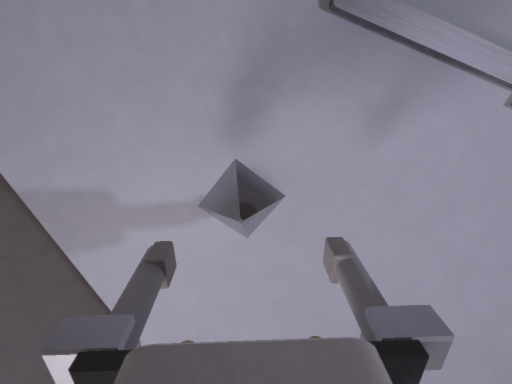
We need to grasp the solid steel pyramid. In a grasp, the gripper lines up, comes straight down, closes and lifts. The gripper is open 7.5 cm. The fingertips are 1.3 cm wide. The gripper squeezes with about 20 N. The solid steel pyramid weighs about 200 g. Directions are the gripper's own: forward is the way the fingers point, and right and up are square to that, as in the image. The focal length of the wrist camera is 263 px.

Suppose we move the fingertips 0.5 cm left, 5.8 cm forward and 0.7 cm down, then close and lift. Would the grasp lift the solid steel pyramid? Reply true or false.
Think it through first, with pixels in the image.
Open fingertips: (189, 213) and (294, 211)
Their height above the table: 1.8 cm
Way in: clear.
The fingers overlap it by 1.3 cm from their tips.
They meet a corner or a slope.
That's too steep for friction to hold.
Answer: false
